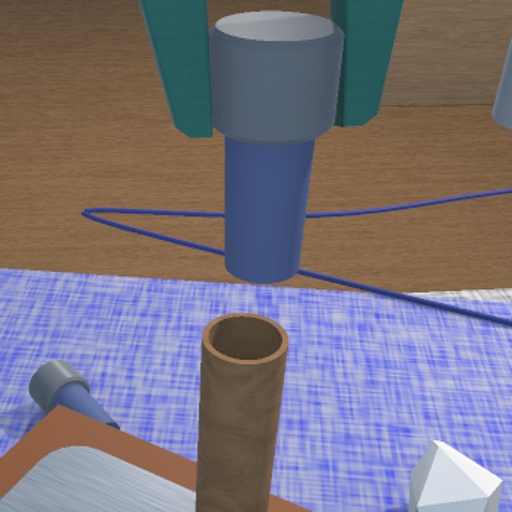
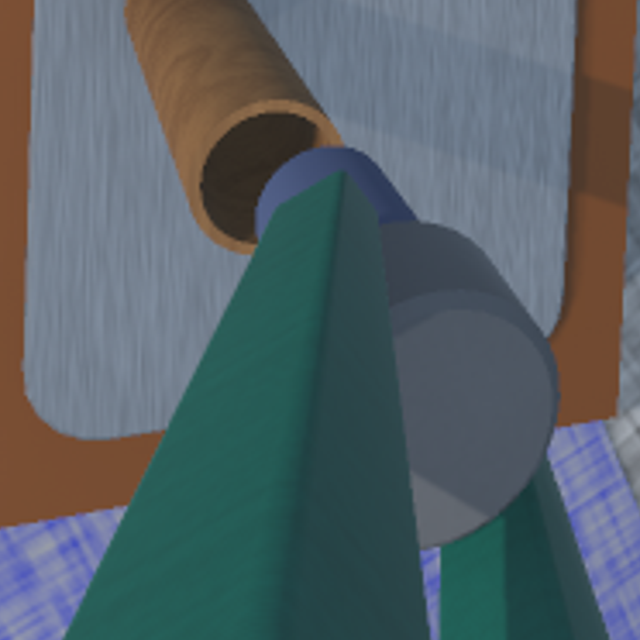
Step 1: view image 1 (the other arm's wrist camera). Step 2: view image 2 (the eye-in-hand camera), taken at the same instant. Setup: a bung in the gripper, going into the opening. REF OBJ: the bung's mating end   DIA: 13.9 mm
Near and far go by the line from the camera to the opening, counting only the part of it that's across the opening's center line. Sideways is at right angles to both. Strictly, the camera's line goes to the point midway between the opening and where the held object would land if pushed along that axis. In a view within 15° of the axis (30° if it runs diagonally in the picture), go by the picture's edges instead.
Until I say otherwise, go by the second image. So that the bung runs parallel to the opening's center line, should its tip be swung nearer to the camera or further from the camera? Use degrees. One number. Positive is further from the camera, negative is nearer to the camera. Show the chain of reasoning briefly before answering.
If it were straight, the bung would be seen about 25° from end-on
It's seen about 26° from end-on
Its tail end leans 26 - 25 = 1° further from the camera, so its tip points nearer to the camera
So: 1
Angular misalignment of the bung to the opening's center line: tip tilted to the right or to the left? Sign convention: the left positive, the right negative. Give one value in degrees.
-1
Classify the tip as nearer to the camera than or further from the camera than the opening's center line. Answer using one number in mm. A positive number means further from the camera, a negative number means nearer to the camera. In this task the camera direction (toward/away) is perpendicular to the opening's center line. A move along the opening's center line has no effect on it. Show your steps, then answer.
The second image: tip at (324, 211), opening at (269, 177)
The first image: tip at (261, 264), opening at (245, 337)
Let g be the gap along the axis, d the offset away from the second image's camera, and s the offset to the right in the second image
s ≈ 3.1 mm
In the second image it looks 5.4 mm out along the axis: 0.38 g + 0.92 d - 0.02 s = 5.4
In the first image it looks 12.8 mm out along the axis: 0.81 g - 0.05 d - 0.59 s = 12.8
Solving: g = 18.0 mm, d = -1.5 mm
So: -1.5
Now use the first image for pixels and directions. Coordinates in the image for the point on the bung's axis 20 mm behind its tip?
(268, 153)
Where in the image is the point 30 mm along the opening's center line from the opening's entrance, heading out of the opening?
(256, 192)
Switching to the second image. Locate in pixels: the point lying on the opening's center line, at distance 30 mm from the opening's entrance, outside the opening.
(329, 296)
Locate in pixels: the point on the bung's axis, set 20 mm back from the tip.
(374, 307)
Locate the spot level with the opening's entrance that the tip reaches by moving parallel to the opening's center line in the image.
(288, 149)
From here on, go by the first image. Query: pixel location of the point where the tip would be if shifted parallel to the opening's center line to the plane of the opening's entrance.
(254, 347)
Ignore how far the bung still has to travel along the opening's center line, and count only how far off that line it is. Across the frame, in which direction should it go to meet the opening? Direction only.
left
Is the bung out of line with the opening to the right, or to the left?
right
